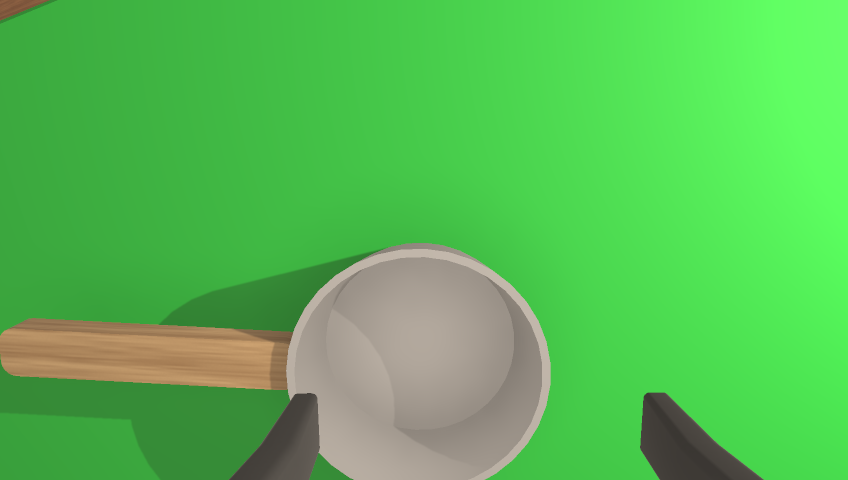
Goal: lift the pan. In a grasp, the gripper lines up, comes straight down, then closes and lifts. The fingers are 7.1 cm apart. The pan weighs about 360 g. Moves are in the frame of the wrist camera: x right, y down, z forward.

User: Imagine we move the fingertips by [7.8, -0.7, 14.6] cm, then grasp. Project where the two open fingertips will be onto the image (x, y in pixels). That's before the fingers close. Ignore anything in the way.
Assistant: [543, 313] and [699, 312]

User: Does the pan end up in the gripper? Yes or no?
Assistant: No

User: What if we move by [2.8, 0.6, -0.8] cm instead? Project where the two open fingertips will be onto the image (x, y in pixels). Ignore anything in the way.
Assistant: [446, 463] and [791, 463]

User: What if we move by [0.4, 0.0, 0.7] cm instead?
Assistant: [340, 414] and [646, 413]

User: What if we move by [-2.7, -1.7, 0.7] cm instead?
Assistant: [207, 343] and [513, 341]

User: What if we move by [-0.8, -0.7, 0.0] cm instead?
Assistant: [280, 390] and [603, 390]

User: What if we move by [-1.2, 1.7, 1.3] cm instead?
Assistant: [278, 478] and [573, 478]

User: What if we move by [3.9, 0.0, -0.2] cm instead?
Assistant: [494, 425] and [822, 425]
